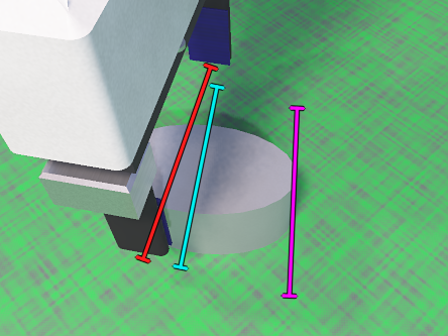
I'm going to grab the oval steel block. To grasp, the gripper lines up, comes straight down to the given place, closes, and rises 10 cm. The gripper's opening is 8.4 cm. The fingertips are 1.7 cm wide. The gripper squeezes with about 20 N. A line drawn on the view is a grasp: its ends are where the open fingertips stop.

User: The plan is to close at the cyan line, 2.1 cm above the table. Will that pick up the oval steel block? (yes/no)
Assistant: yes
